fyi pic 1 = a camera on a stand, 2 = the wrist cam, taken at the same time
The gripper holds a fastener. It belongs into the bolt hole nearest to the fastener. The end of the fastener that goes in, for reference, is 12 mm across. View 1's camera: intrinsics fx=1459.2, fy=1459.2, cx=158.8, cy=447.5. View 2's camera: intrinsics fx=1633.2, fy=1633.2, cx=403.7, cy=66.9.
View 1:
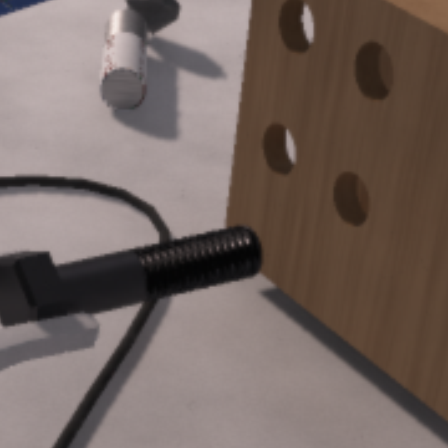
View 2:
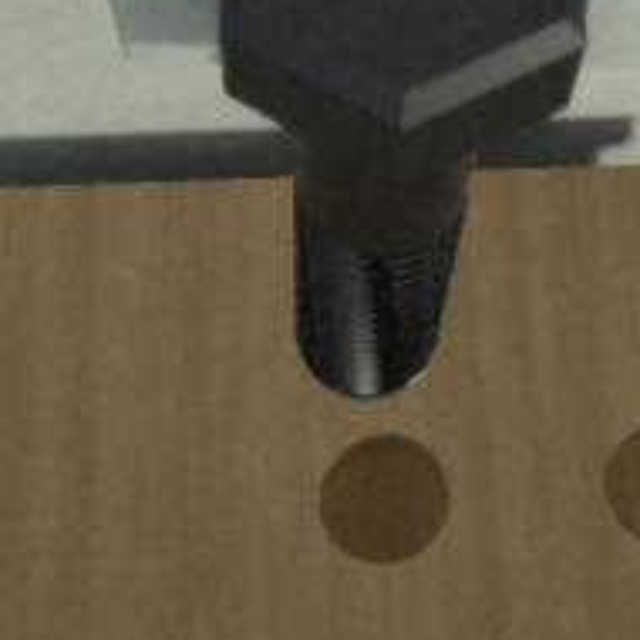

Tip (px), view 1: [248, 250]
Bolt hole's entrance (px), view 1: [351, 199]
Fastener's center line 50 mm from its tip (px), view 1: [45, 296]
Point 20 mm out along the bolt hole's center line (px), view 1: [281, 217]
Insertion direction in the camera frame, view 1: [0.84, -0.28, 0.47]
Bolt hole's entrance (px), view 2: [383, 496]
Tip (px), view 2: [366, 333]
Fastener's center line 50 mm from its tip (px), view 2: [398, 15]
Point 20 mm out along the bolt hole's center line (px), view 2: [383, 433]
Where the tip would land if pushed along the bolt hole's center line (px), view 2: [369, 439]
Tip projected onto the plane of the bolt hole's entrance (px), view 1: [350, 223]
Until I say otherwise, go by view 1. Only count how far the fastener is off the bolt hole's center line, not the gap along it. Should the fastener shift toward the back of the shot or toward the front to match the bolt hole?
Toward the front
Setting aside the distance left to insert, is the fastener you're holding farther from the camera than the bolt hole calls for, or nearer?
Farther
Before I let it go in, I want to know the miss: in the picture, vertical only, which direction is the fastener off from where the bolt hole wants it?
Down
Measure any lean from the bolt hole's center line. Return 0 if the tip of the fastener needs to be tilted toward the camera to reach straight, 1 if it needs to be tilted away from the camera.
1
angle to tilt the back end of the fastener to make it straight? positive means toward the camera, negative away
+2°
